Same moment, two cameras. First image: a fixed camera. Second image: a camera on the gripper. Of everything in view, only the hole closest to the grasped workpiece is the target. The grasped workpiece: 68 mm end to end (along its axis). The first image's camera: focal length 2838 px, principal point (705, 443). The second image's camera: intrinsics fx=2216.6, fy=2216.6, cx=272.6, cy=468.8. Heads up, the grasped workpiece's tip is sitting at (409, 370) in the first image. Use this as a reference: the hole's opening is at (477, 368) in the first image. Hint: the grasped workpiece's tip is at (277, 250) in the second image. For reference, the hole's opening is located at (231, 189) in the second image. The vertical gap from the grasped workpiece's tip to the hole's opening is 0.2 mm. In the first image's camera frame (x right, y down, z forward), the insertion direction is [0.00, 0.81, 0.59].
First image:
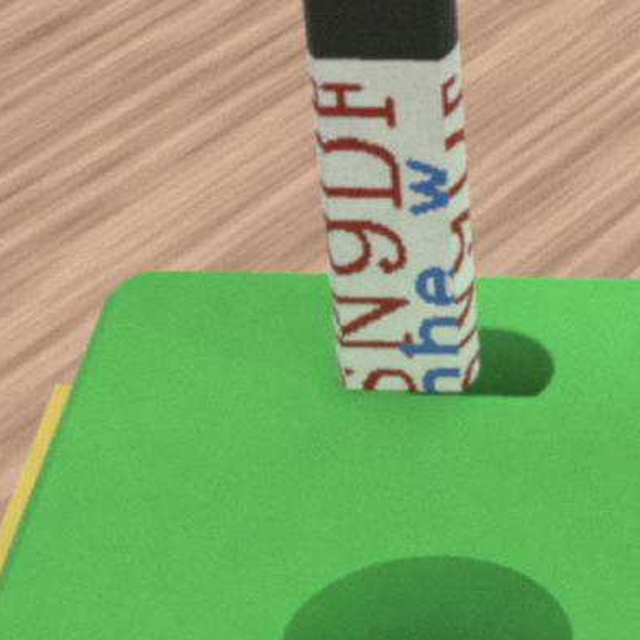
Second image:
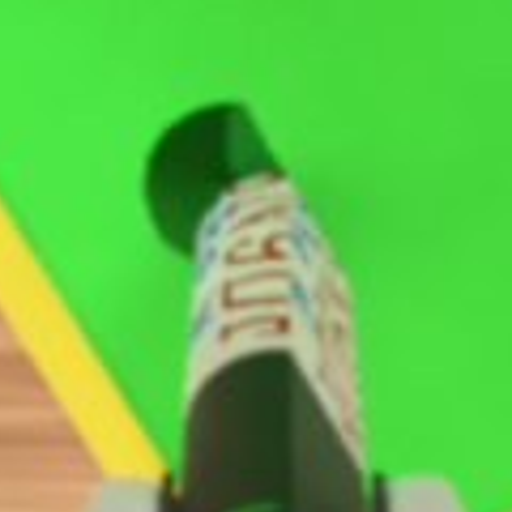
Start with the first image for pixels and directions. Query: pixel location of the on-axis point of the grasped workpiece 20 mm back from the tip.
(393, 169)
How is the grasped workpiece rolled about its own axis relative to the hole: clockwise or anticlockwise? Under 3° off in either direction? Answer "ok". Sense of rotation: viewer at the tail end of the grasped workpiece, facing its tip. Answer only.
ok
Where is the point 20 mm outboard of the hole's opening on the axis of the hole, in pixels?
(465, 167)
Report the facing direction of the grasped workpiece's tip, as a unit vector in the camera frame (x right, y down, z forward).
[0.00, 0.81, 0.59]
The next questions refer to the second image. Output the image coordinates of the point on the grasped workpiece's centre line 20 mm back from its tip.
(278, 358)
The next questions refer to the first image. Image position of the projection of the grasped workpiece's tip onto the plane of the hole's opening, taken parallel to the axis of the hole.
(409, 372)
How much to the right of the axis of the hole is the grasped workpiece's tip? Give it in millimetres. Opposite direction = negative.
-5.9
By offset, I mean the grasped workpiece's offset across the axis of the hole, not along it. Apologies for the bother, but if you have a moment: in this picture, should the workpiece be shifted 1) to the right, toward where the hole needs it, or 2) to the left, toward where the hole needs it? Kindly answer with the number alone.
1
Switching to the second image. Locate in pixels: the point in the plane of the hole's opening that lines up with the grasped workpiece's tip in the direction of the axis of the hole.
(277, 249)
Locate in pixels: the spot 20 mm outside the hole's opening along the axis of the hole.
(225, 291)
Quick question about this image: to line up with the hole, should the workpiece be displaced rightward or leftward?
It should be displaced leftward.
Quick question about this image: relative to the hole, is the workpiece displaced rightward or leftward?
It's displaced rightward.
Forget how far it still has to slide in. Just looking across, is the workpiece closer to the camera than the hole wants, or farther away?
farther away
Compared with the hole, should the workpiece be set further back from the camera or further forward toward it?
Further forward
